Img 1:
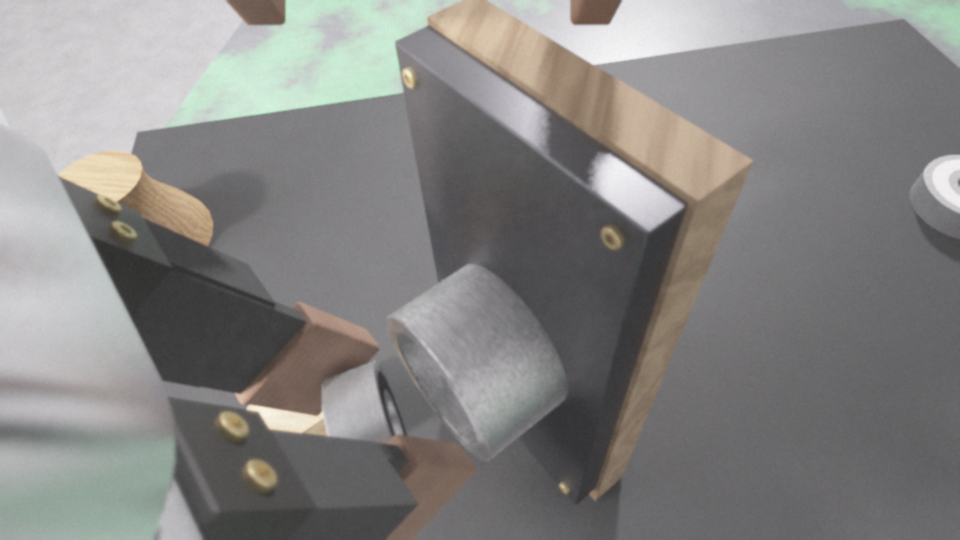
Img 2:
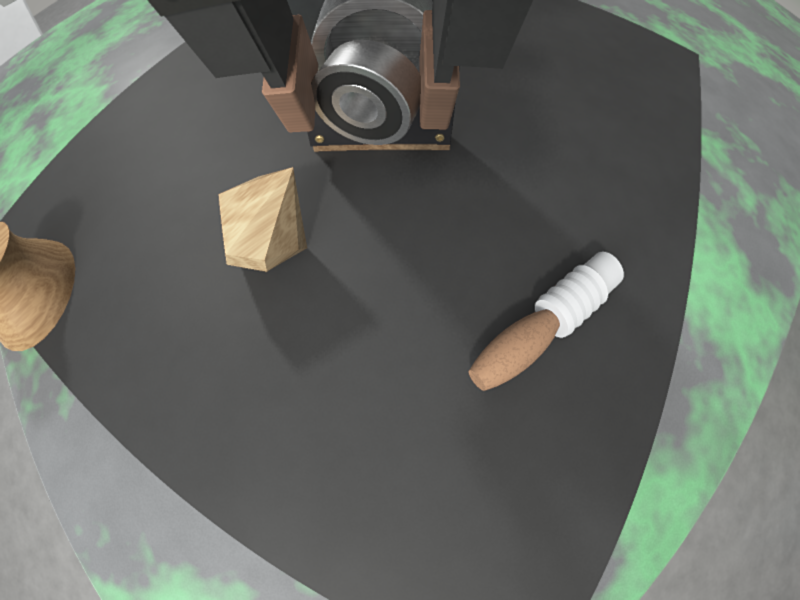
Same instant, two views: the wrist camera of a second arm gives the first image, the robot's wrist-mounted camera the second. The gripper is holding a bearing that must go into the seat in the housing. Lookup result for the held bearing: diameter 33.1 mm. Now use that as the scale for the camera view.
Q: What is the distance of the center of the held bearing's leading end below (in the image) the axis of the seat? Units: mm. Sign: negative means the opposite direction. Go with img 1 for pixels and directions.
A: 1
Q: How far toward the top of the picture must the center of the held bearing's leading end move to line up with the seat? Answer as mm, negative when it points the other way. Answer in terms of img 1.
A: 1
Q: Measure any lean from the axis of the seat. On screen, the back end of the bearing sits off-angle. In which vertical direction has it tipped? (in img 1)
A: Up
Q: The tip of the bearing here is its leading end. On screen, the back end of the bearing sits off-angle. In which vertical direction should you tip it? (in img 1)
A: Down
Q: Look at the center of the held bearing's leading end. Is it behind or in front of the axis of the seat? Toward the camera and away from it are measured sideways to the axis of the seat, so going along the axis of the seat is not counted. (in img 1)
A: behind
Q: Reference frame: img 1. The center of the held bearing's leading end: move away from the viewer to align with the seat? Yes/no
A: no
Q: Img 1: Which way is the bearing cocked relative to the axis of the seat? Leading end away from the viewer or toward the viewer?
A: toward
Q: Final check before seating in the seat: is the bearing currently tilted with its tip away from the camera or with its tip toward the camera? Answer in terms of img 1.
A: It is tilted with its tip 13° toward the camera.
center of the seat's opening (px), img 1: (435, 389)
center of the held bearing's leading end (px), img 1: (396, 424)
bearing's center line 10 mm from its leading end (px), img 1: (358, 438)
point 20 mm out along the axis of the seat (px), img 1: (367, 437)
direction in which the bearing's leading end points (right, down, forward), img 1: [0.94, -0.33, 0.08]
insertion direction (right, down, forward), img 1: [0.78, -0.52, 0.34]
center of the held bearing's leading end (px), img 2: (374, 81)
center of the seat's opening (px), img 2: (375, 53)
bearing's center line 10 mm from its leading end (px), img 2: (362, 101)
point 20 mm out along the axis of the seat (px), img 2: (373, 87)
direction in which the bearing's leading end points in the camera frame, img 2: [0.34, -0.88, 0.34]
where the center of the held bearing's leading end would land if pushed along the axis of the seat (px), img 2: (376, 62)
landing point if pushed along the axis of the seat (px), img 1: (436, 395)
